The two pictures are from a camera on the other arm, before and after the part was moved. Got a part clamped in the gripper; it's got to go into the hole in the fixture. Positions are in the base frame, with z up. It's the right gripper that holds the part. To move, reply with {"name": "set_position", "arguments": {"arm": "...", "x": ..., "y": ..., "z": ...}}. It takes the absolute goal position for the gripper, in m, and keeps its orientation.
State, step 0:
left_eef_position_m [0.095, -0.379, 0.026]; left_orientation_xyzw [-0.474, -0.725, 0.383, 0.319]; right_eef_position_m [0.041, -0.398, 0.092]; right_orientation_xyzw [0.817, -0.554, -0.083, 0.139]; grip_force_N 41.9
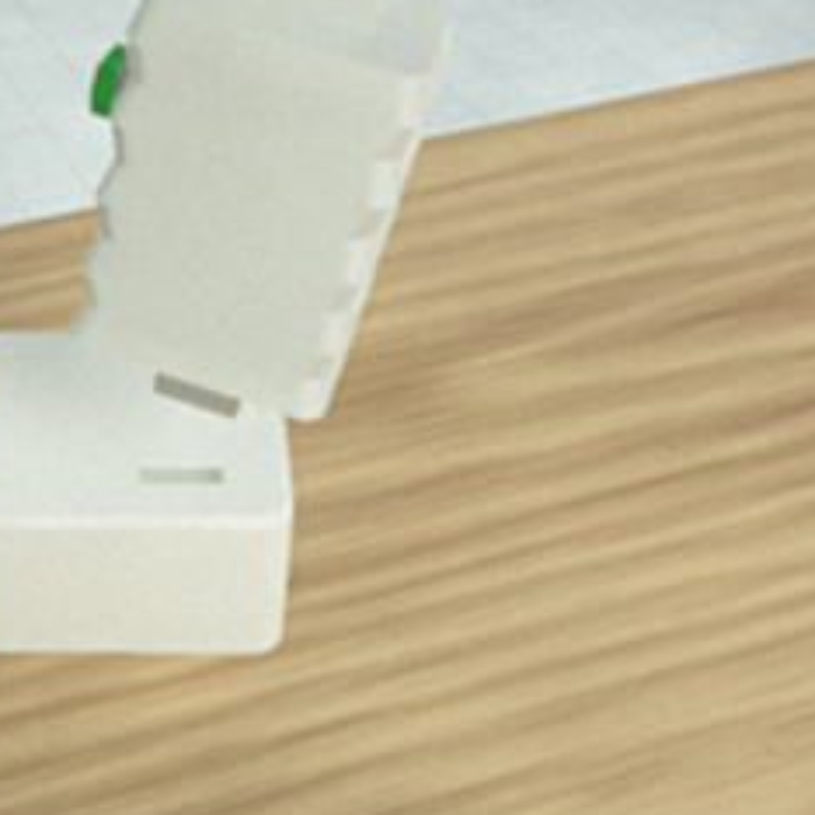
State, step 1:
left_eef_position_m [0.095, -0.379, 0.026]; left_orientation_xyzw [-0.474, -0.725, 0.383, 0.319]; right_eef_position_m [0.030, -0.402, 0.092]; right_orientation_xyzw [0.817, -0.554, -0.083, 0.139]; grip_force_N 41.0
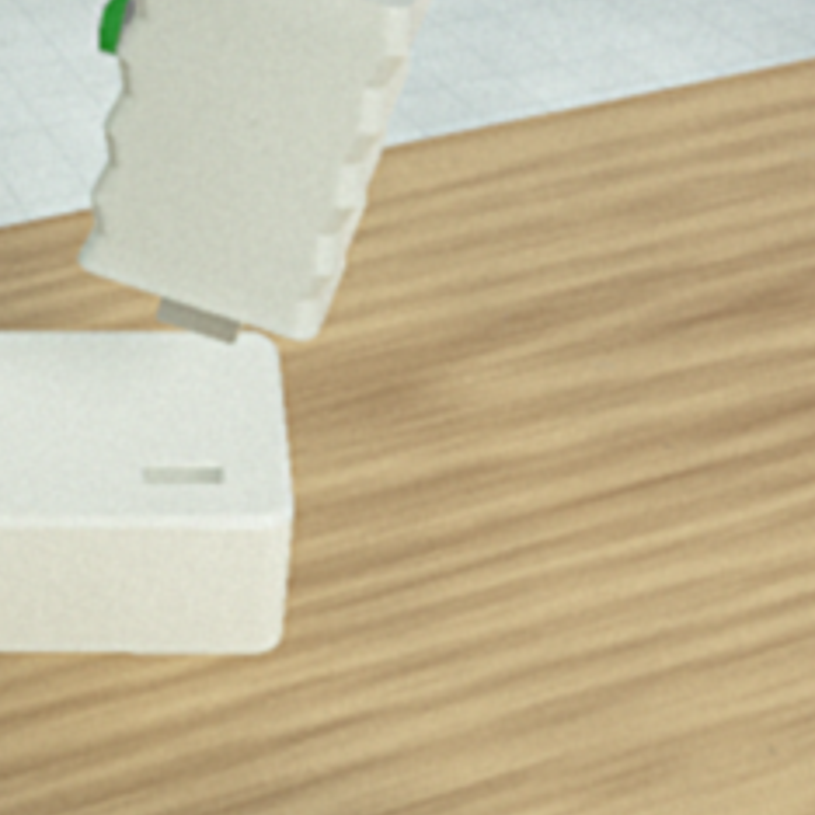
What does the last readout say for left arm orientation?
[-0.474, -0.725, 0.383, 0.319]
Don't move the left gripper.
{"name": "set_position", "arguments": {"arm": "left", "x": 0.095, "y": -0.379, "z": 0.026}}
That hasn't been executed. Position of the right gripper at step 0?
[0.041, -0.398, 0.092]
